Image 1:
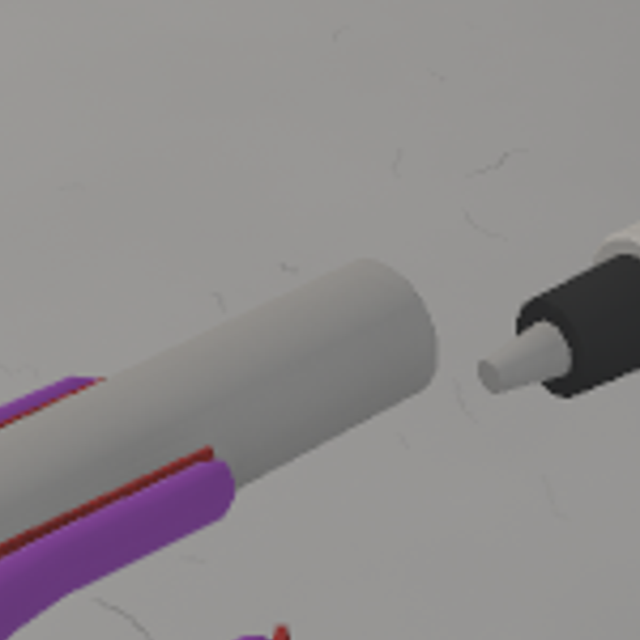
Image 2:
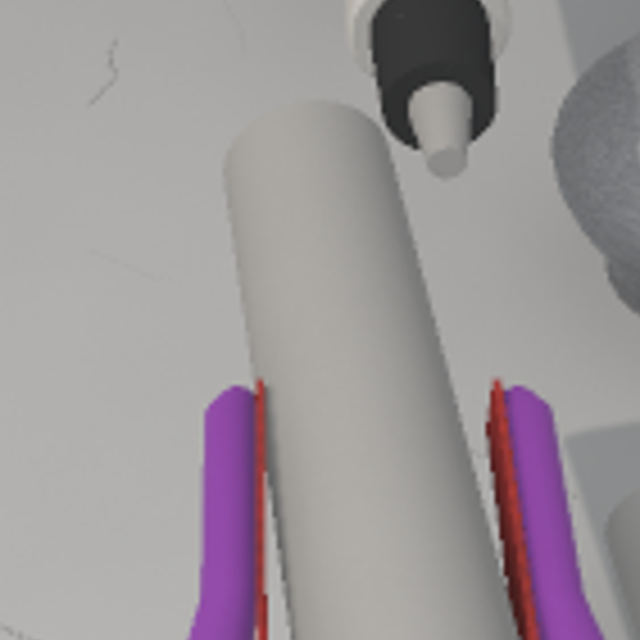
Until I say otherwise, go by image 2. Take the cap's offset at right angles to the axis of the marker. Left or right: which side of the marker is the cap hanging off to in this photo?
left

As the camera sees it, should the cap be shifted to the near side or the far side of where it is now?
the far side

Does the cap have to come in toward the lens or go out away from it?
out

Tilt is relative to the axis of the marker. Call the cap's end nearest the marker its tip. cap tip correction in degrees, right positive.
6

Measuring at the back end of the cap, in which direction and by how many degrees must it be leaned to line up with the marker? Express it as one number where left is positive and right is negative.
+6°

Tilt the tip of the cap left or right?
Right
